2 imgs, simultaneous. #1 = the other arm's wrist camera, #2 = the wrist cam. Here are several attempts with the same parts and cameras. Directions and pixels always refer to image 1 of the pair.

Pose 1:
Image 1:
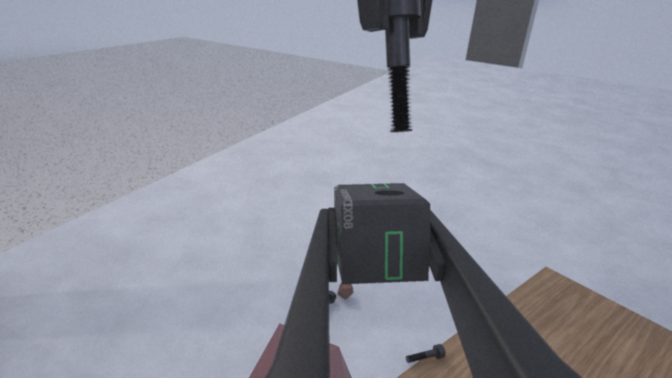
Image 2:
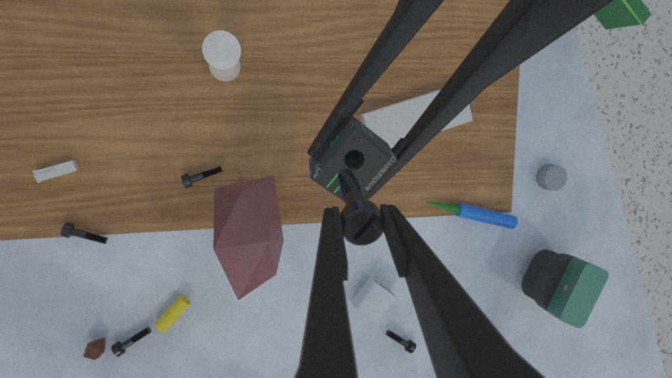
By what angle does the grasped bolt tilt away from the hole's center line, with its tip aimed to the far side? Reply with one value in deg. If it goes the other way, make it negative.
0

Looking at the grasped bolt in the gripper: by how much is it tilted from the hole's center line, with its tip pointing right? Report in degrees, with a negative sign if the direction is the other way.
3
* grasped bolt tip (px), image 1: (401, 131)
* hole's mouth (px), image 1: (389, 192)
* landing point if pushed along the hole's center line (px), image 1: (400, 190)
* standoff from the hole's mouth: 15.0 mm

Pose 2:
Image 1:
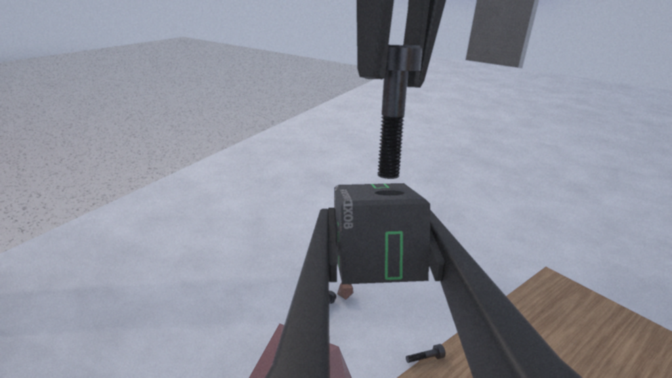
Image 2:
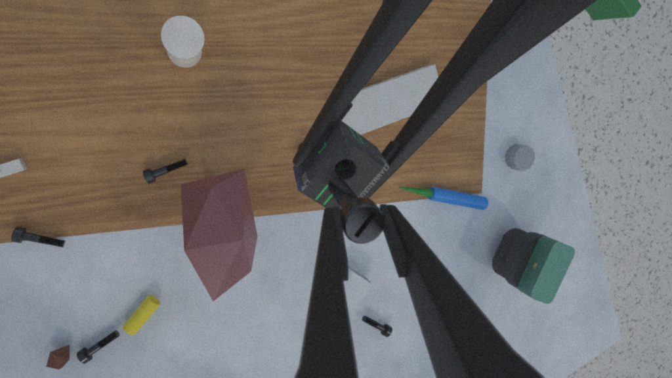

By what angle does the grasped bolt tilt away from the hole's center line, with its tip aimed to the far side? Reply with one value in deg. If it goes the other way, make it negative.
7

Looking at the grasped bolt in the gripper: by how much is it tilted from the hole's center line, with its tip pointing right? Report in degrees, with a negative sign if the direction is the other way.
-4
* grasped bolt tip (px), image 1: (388, 176)
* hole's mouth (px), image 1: (389, 192)
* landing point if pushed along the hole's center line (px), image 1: (388, 189)
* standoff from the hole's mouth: 3.5 mm

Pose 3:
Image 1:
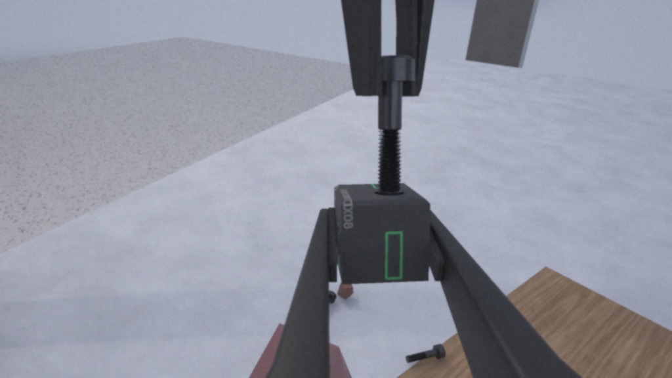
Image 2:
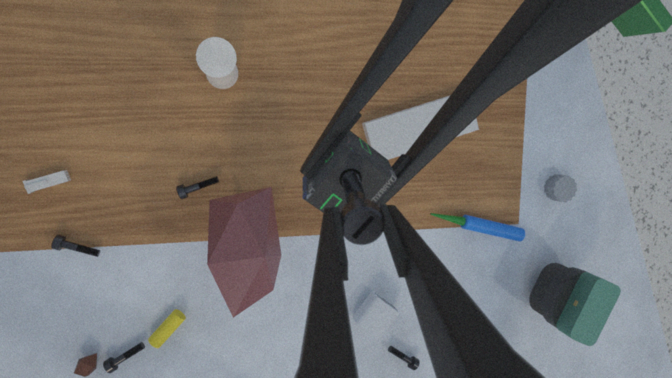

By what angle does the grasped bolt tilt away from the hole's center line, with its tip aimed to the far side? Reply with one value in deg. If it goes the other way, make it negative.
0

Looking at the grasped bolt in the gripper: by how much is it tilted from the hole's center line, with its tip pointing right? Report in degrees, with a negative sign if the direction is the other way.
0
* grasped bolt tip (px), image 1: (389, 192)
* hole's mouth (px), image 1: (389, 192)
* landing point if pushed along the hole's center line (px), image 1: (389, 192)
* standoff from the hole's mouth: 0.2 mm

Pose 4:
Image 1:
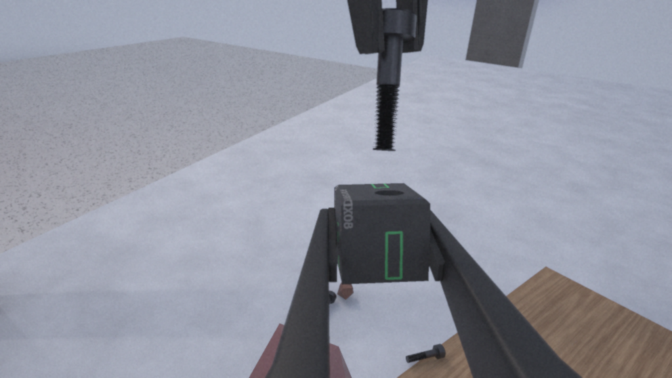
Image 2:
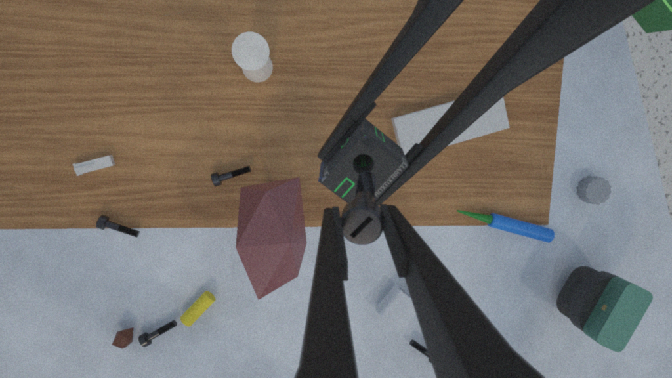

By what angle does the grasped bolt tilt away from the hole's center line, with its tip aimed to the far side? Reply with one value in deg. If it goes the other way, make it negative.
-4

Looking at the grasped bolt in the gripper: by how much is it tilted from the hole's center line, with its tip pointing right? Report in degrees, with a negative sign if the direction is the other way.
-3
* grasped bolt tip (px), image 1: (384, 150)
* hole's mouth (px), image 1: (389, 192)
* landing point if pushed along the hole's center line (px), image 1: (383, 192)
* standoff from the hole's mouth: 10.5 mm
